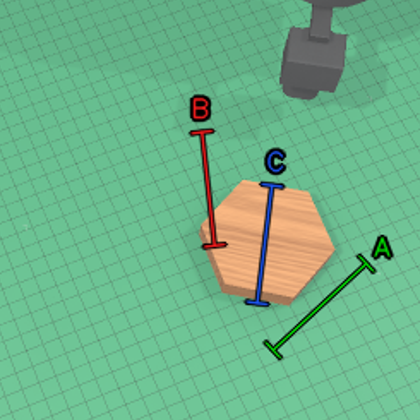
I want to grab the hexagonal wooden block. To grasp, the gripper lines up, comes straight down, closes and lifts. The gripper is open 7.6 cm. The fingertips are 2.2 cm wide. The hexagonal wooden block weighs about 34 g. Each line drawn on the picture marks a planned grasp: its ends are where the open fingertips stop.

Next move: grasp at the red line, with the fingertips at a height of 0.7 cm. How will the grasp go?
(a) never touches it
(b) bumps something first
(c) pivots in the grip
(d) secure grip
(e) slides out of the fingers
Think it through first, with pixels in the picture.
Open fingertips: [201, 132] and [214, 245]
Way in: a finger hits the hexagonal wooden block at [234, 241].
Answer: b
